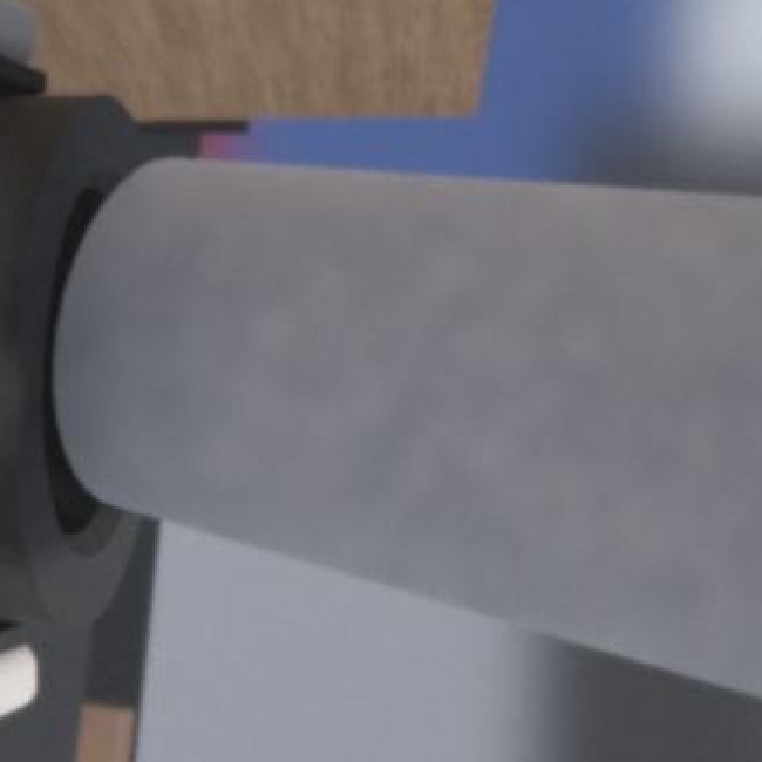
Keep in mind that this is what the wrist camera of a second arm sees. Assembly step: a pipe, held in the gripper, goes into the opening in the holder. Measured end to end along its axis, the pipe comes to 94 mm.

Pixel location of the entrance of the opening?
(105, 363)

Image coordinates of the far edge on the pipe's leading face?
(236, 347)

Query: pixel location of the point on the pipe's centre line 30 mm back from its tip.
(563, 408)

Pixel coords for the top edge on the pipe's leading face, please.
(186, 160)

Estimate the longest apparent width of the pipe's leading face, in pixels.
350 px

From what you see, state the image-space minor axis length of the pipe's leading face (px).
180 px

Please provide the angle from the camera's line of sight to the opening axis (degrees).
74 degrees

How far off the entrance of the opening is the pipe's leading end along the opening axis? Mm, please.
4.6 mm

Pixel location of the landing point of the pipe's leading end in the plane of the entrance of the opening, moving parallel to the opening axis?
(103, 332)

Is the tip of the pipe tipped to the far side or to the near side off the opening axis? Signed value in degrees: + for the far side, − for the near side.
18

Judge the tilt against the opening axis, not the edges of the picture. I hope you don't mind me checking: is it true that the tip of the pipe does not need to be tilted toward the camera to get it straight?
No

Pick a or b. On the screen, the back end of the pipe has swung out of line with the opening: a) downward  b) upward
a

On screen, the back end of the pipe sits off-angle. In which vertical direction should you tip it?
Up

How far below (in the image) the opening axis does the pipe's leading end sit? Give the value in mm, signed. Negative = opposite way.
-2.4

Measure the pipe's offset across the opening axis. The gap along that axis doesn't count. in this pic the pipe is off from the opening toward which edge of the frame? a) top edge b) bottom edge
a
